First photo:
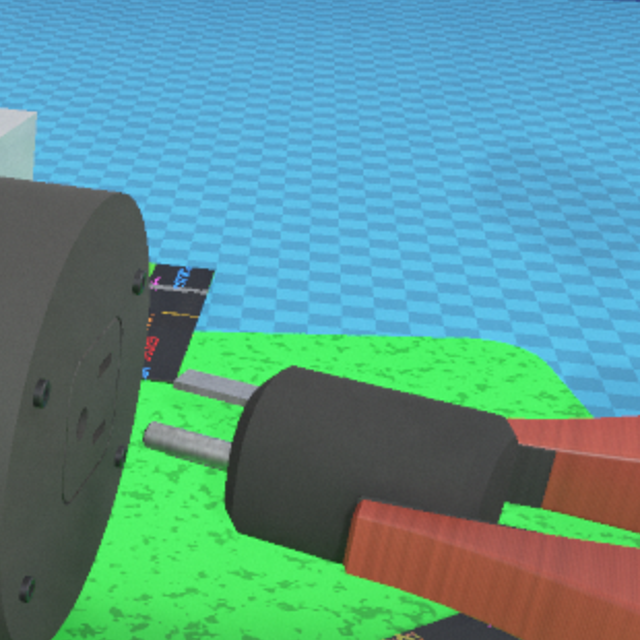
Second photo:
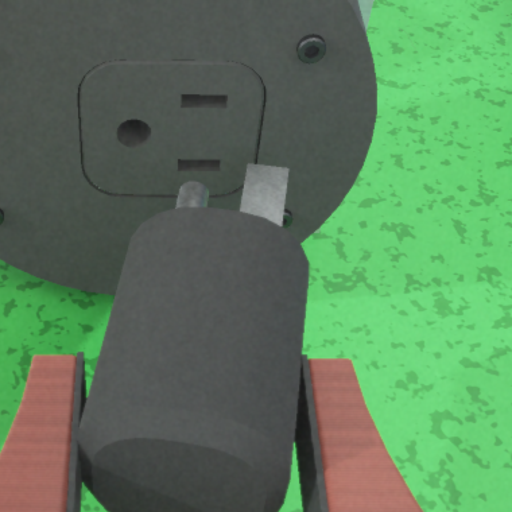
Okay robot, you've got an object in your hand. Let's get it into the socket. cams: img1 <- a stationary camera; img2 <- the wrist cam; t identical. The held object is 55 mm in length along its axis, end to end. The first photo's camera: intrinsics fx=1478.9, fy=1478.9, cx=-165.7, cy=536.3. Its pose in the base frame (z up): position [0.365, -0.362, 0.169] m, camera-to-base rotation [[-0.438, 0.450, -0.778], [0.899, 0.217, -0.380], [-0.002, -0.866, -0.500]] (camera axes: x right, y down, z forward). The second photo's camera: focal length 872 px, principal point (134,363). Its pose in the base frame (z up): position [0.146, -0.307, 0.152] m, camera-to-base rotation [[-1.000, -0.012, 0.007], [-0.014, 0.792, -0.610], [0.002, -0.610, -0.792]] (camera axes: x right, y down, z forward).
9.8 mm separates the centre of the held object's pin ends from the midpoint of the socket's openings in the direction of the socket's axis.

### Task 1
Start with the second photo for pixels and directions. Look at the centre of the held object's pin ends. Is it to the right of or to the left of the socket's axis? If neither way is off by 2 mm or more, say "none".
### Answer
Right
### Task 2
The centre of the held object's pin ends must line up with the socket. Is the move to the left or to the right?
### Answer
Left
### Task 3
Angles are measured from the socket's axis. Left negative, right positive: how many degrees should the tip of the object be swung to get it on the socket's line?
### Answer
-10°
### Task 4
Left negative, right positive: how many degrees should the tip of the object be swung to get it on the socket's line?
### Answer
-10°
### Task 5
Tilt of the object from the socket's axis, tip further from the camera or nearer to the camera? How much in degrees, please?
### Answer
1° further
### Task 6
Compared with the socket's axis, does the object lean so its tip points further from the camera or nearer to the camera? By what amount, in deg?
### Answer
1° further
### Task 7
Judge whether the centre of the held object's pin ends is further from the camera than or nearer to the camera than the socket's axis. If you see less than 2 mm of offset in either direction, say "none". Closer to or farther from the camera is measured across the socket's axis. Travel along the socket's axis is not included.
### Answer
Further
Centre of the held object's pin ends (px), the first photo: (162,421)
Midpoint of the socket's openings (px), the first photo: (92,410)
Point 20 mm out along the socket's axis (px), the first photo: (210,432)
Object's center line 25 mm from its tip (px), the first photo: (303,459)
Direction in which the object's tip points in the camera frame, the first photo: [-0.81, -0.29, 0.51]
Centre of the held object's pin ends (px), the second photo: (231,195)
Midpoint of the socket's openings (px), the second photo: (170,134)
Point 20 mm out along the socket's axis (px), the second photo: (171,219)
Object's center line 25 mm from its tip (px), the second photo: (210,311)
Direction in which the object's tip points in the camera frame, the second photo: [0.19, -0.78, 0.60]
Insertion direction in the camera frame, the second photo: [0.01, -0.79, 0.61]
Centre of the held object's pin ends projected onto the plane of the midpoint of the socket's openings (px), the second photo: (227,155)
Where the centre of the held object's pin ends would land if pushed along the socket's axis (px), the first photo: (107,411)
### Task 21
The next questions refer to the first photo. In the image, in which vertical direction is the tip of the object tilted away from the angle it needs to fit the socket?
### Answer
Up
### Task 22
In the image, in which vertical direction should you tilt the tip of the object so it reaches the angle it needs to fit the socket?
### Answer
Down
